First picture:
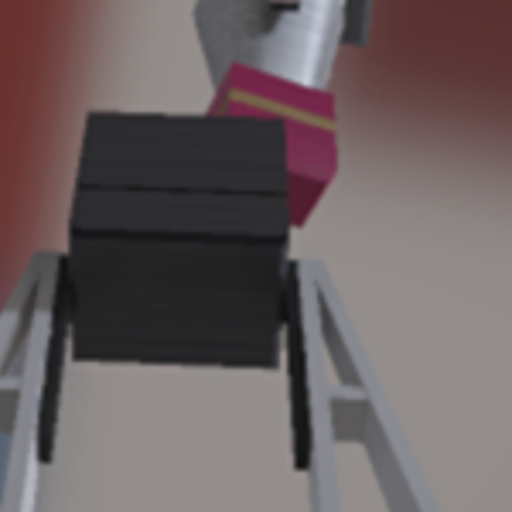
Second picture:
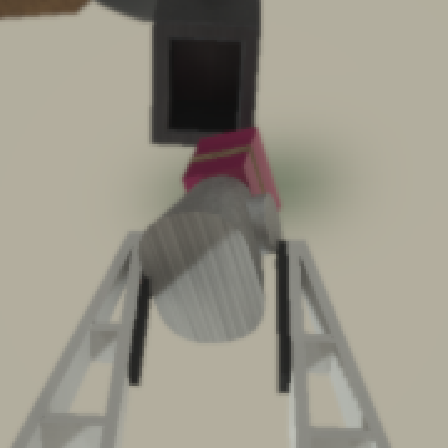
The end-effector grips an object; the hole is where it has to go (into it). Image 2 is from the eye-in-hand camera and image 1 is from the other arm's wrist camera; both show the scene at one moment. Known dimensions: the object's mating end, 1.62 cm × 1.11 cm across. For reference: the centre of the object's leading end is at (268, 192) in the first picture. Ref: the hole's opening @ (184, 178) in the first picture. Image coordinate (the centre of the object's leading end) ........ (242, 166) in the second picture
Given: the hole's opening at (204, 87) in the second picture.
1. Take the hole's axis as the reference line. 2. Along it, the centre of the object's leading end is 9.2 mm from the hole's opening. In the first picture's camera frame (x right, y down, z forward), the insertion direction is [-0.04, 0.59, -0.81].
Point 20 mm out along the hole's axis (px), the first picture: (189, 99)
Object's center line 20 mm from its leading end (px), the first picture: (268, 100)
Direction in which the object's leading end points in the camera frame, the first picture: [-0.05, 0.70, -0.71]
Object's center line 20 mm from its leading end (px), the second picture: (224, 217)
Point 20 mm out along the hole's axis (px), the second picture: (199, 131)
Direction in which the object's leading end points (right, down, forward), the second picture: [0.17, -0.50, 0.85]
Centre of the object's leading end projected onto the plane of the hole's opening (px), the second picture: (243, 146)
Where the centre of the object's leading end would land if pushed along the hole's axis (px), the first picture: (269, 231)
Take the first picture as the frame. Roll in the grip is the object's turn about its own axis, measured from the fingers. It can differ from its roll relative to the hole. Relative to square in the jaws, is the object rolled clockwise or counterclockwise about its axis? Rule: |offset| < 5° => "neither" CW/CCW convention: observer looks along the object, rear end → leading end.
Counterclockwise
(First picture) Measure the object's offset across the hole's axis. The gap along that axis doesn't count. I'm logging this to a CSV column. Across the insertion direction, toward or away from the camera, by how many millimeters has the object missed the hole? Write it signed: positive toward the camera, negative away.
-8.4
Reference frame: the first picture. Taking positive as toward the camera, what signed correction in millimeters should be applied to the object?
+8.4 mm
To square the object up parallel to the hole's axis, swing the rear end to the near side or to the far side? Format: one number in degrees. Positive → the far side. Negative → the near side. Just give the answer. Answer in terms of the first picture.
+8.6
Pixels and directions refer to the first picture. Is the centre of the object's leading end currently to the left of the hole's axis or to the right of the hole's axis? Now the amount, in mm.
11.4 mm right
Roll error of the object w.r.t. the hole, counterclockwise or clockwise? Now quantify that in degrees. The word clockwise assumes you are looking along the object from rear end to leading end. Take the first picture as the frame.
19.4° counterclockwise
